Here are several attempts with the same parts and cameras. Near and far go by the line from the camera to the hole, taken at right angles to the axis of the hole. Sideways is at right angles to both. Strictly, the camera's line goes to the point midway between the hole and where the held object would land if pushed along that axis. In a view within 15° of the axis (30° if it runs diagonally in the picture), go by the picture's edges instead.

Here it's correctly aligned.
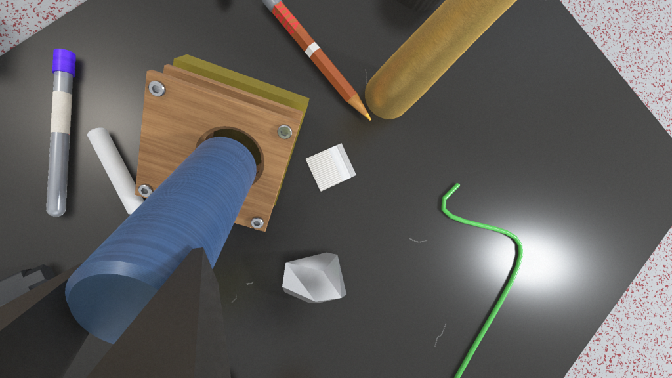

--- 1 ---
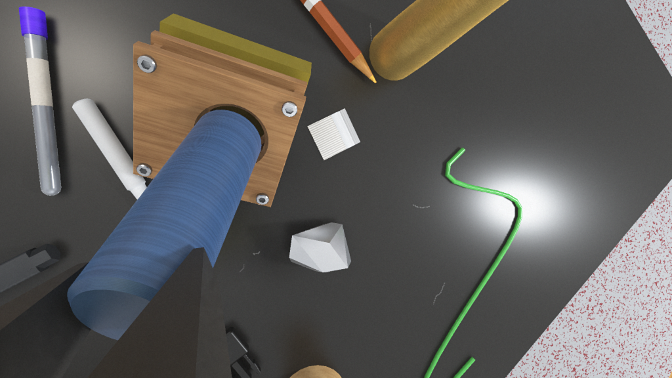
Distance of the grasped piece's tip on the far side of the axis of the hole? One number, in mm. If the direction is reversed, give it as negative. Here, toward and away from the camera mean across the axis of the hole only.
-2.1
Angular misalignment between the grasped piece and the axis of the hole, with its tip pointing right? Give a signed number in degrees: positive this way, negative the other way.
4
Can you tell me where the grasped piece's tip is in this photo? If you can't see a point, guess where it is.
[230, 137]
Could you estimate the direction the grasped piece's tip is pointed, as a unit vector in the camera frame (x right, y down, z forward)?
[0.04, -0.63, 0.78]

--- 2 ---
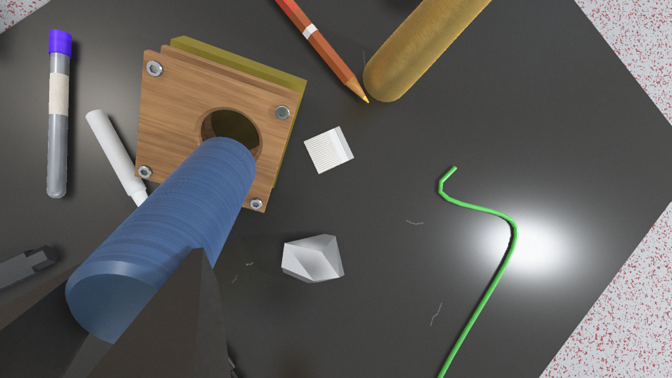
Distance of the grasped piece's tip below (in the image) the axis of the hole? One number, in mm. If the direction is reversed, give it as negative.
7.3
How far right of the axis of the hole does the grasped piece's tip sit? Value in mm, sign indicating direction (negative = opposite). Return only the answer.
1.1
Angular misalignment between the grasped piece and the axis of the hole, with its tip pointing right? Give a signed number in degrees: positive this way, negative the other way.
0
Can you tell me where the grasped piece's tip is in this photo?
[226, 164]
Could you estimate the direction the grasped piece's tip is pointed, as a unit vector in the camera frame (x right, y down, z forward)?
[-0.01, -0.47, 0.88]

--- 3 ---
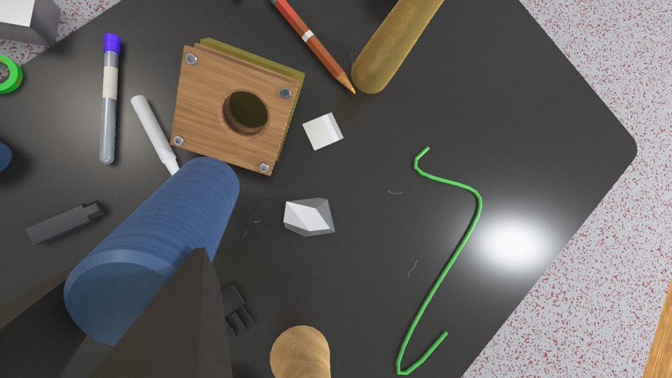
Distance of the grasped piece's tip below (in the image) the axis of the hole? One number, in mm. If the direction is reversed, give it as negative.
14.9
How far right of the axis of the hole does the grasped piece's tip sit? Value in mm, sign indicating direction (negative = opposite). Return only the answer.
-2.4
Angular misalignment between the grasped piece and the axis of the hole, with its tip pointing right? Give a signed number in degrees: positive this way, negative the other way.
-7
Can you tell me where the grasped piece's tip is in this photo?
[209, 184]
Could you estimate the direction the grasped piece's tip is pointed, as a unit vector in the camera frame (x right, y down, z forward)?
[-0.13, -0.34, 0.93]

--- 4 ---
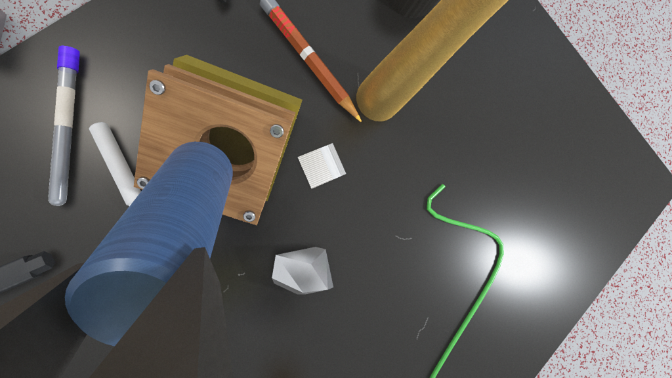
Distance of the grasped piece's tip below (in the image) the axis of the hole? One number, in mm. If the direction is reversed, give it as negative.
-0.1
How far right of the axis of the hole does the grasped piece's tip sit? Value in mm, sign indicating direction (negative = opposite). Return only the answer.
-6.0
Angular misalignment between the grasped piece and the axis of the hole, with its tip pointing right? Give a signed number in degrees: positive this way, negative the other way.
-9
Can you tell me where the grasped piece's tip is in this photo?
[201, 169]
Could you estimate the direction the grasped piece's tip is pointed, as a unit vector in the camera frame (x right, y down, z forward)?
[-0.16, -0.44, 0.88]

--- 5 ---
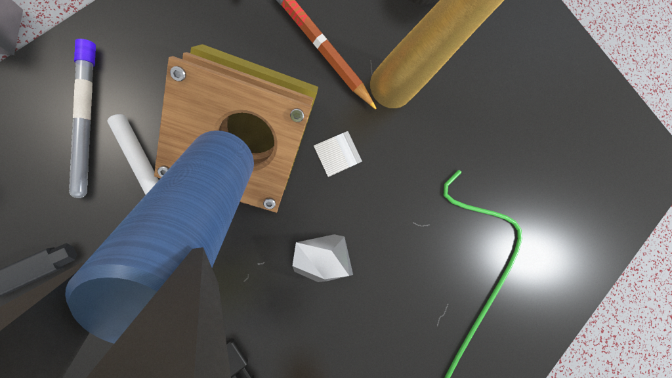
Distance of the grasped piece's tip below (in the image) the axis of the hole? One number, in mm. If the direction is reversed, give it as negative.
0.9
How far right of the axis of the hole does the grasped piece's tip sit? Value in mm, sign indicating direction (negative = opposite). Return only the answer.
-5.5
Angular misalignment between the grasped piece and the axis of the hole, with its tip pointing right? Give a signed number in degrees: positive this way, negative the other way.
-1
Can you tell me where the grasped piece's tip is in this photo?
[223, 158]
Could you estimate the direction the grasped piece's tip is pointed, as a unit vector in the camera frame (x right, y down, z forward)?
[-0.02, -0.51, 0.86]

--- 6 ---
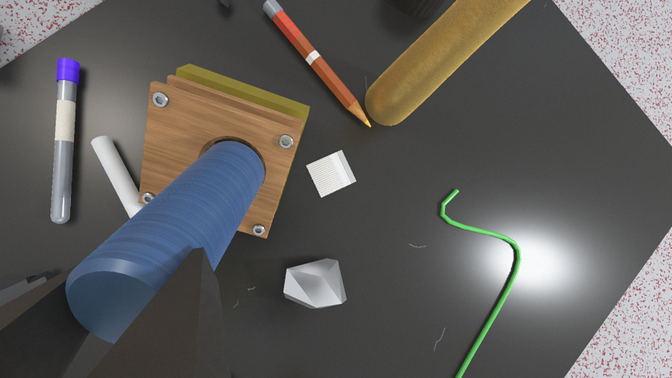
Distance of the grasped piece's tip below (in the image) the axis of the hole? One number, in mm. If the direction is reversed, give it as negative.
-2.7
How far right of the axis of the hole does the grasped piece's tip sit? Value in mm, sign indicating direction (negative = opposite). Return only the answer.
3.6
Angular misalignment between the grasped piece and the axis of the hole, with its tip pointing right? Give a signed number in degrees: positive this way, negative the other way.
3
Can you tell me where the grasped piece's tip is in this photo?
[235, 169]
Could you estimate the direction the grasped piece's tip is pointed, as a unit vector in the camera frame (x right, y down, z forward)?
[0.04, -0.44, 0.90]

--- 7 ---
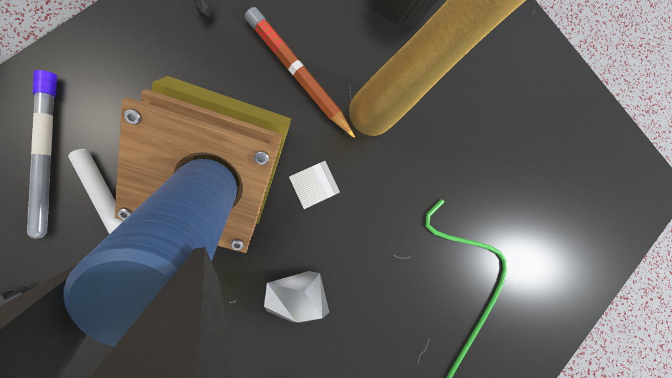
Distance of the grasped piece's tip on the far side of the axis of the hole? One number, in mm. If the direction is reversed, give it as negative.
0.1
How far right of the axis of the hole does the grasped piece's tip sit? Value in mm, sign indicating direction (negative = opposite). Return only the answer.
0.1
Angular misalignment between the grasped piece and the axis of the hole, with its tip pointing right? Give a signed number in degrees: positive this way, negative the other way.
0
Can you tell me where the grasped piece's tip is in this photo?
[206, 187]
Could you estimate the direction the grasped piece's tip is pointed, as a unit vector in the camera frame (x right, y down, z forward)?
[-0.14, -0.33, 0.93]
